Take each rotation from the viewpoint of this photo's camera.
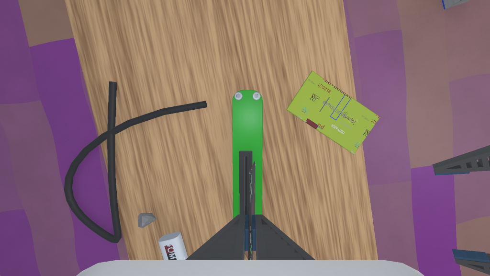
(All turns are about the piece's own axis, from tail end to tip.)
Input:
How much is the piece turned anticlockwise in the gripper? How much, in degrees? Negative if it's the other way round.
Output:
0
